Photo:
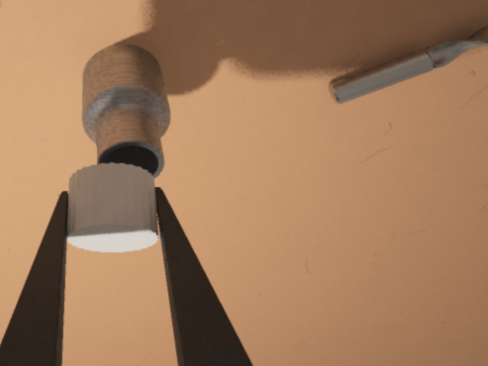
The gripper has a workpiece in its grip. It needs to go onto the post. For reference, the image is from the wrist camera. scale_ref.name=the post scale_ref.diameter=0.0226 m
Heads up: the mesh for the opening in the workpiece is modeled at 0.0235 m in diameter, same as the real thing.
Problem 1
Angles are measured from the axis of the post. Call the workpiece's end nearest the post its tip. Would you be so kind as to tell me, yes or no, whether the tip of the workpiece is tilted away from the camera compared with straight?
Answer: No
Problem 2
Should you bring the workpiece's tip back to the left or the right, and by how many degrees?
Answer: The left, 3°
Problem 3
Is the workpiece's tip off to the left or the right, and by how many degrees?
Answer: The right, 3°
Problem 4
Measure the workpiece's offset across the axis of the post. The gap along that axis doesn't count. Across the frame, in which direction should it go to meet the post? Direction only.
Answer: right
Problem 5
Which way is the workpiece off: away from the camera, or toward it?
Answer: away
